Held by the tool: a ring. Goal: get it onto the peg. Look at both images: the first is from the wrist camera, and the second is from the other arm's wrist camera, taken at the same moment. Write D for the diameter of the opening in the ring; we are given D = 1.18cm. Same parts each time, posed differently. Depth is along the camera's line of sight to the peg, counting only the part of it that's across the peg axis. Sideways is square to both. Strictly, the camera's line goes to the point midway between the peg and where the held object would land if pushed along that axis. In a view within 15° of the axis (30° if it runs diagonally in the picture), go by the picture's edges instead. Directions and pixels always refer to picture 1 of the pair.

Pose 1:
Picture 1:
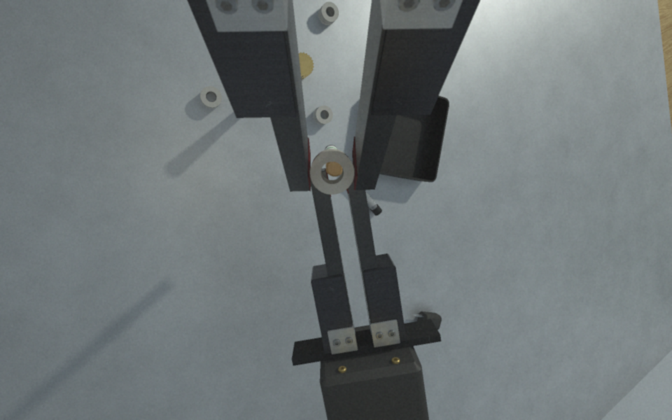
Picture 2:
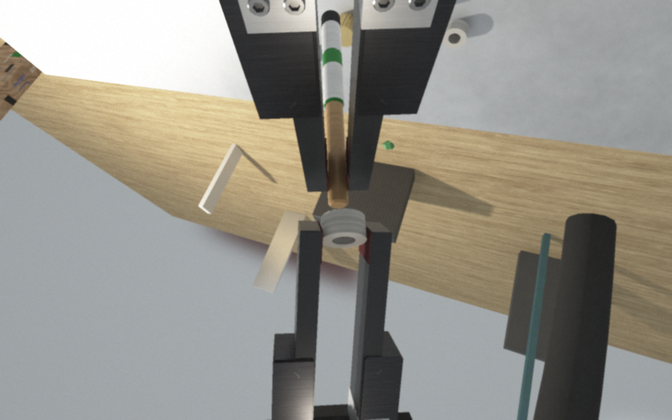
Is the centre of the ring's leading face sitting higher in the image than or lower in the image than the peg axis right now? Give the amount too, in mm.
0.1 mm lower
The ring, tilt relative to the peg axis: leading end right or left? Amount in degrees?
0°
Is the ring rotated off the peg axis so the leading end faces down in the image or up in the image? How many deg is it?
2° up
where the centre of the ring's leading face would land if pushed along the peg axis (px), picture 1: (331, 168)
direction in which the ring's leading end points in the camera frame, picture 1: [-0.02, -0.26, 0.97]
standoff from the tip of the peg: 6.8 mm

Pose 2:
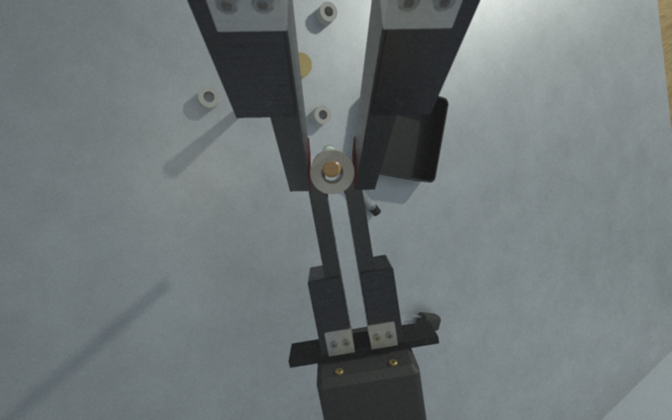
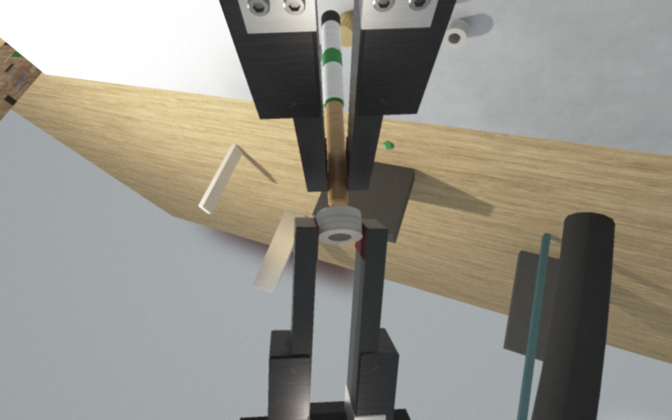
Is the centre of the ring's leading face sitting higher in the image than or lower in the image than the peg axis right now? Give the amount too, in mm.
0.0 mm
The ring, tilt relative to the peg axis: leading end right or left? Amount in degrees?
0°
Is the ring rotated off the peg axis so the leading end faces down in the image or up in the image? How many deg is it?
0°
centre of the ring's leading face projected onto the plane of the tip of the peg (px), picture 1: (331, 168)
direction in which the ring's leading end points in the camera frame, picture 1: [-0.02, -0.23, 0.97]
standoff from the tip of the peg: 5.0 mm

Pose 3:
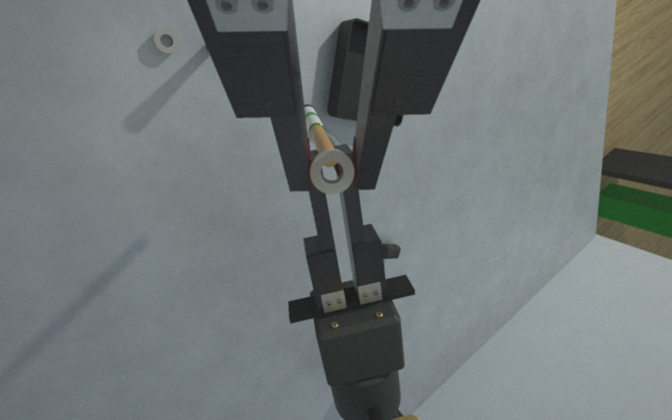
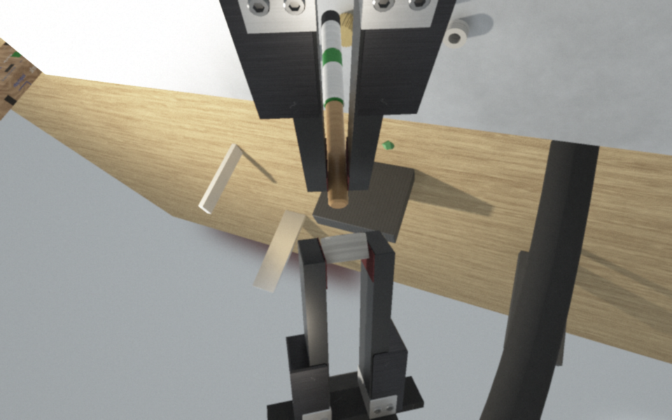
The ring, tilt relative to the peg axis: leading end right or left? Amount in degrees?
2° right
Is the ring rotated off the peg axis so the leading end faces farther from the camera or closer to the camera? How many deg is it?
16° farther
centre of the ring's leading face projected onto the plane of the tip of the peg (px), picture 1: (327, 159)
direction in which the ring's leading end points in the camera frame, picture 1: [-0.02, -0.23, 0.97]
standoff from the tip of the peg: 16.8 mm

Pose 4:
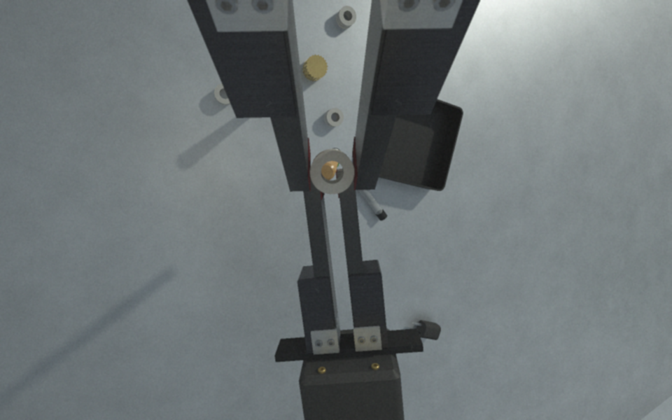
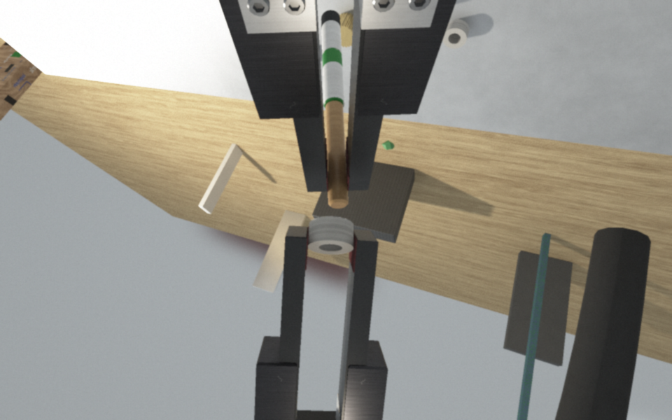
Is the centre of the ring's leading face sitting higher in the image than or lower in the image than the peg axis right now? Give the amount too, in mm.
2.5 mm higher
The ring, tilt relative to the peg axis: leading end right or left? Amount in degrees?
4° left
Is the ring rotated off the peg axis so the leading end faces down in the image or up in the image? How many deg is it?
0°
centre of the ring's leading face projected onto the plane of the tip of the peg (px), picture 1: (332, 167)
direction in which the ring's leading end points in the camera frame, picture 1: [-0.02, -0.23, 0.97]
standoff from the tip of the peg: 9.7 mm

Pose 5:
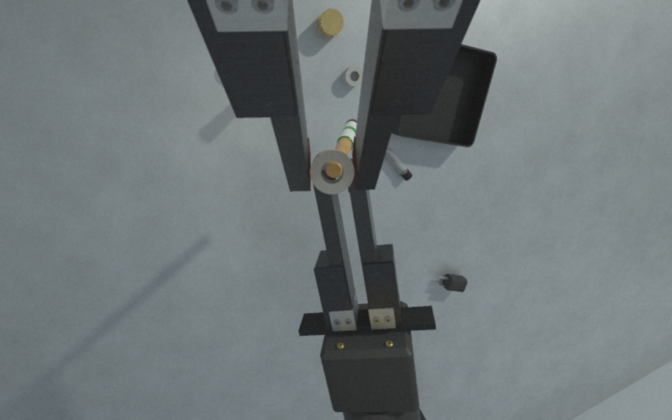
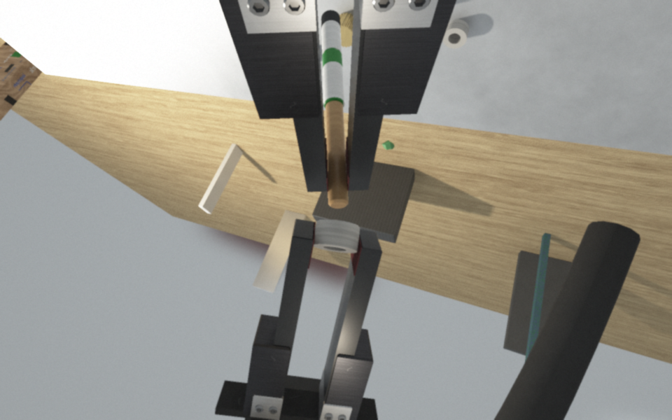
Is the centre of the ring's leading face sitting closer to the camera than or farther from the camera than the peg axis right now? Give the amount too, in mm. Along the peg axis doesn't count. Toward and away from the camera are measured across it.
3.0 mm closer
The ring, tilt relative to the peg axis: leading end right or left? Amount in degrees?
4° left
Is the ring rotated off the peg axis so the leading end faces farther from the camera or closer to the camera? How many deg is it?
13° farther
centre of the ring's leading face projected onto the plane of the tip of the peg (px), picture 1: (333, 164)
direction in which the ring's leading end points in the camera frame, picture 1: [-0.02, -0.23, 0.97]
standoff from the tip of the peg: 9.6 mm

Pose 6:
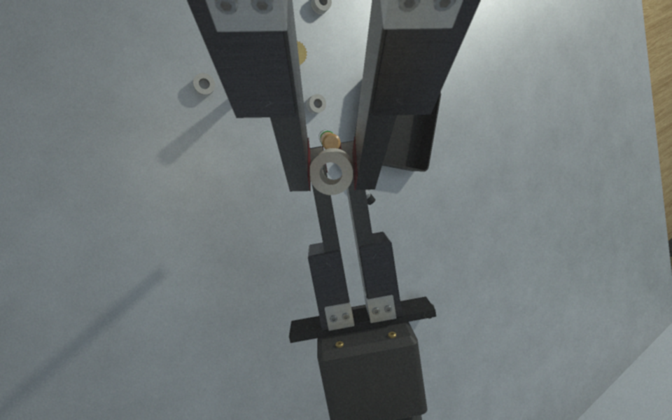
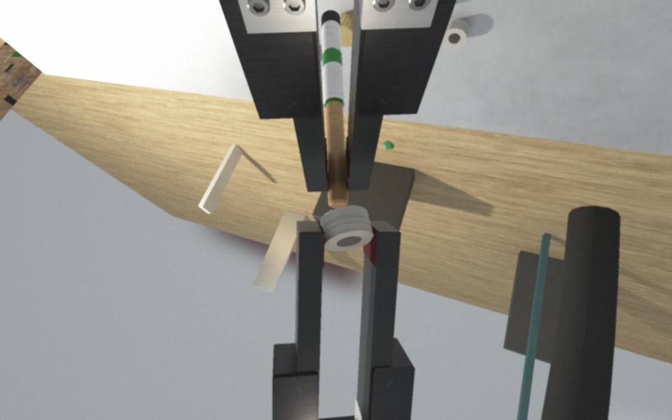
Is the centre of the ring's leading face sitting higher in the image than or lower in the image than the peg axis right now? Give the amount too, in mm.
13.7 mm lower
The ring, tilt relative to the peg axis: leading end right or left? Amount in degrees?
9° right
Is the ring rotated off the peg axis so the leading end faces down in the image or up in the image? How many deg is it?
5° up
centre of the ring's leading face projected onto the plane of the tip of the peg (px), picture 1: (332, 166)
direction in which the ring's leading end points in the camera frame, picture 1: [0.11, -0.31, 0.95]
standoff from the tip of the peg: 12.3 mm
